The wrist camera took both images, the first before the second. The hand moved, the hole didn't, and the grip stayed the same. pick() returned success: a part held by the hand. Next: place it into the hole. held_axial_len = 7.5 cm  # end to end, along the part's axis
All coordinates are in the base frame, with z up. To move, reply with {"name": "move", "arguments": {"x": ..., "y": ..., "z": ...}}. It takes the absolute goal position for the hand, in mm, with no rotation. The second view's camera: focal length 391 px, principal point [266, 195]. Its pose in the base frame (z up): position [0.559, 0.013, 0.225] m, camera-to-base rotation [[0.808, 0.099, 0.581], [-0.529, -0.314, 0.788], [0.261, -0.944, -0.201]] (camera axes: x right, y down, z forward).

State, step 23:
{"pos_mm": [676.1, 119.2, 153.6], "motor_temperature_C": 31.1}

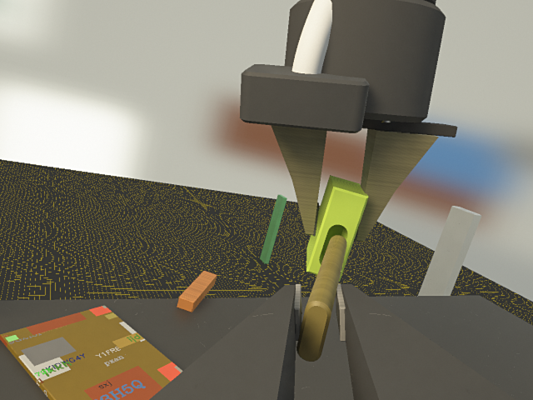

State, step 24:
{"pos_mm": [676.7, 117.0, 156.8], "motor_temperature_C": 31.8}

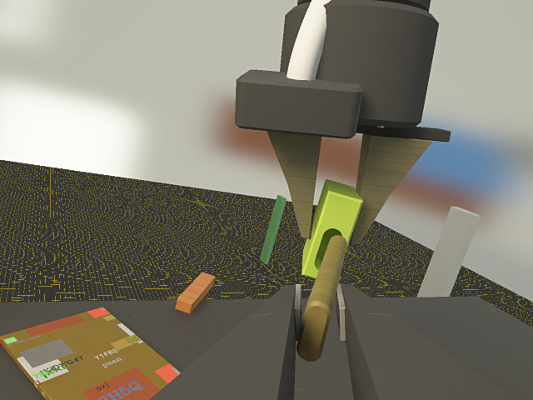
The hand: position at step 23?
[676.1, 119.2, 153.6]
